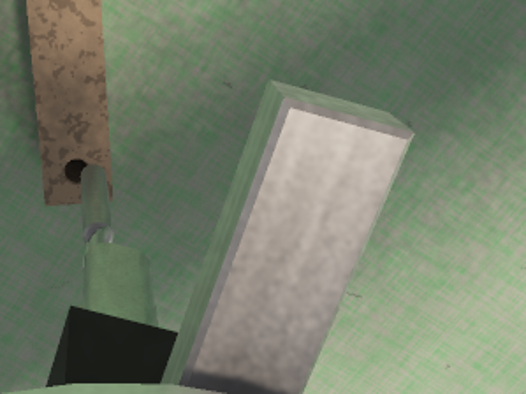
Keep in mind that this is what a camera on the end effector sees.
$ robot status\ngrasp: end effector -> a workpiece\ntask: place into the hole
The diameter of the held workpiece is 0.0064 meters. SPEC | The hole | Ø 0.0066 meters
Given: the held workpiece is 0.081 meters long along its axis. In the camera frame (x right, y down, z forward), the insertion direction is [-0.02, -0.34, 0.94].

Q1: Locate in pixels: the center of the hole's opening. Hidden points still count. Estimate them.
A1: (76, 171)

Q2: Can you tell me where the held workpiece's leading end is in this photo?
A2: (93, 175)

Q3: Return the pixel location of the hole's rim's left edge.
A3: (64, 172)

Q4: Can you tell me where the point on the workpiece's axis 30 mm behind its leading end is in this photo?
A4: (97, 224)

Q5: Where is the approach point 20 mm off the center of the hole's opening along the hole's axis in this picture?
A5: (77, 200)

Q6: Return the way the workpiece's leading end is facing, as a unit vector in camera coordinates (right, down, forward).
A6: [-0.02, -0.34, 0.94]

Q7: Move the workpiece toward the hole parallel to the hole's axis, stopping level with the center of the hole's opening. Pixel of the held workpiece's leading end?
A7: (92, 162)

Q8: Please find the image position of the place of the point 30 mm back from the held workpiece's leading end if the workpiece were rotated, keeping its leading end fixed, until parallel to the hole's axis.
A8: (97, 225)

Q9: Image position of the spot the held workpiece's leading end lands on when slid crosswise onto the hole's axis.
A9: (77, 184)

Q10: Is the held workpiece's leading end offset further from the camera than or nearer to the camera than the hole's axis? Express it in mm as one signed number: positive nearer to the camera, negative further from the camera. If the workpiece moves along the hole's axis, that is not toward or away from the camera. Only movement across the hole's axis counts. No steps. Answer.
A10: 2.1

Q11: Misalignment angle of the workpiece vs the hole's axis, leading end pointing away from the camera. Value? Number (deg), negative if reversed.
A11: 0
